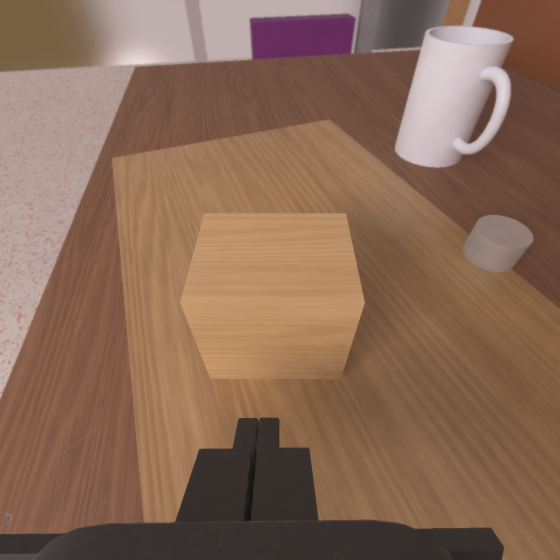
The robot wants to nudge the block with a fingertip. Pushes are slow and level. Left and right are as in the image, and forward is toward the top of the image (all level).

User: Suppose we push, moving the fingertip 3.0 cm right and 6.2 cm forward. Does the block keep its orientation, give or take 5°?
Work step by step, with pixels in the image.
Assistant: The push goes from (258, 427) to (315, 312).
In the image, it goes mostly up.
The center of mass is at (275, 299). Projected to the push's height, it's at (275, 311).
The push's line passes right of the center of mass.
Pushing up, right of the center of mass, turns it counterclockwise.
Answer: No.

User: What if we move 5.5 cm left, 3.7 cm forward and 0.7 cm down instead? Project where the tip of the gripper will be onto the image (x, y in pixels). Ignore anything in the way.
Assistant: (160, 358)

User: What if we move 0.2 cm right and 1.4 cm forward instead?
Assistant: (264, 396)

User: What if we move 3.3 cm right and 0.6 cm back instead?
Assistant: (334, 441)

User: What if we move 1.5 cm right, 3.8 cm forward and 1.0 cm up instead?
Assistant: (291, 340)

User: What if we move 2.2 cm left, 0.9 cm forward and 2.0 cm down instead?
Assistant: (219, 421)
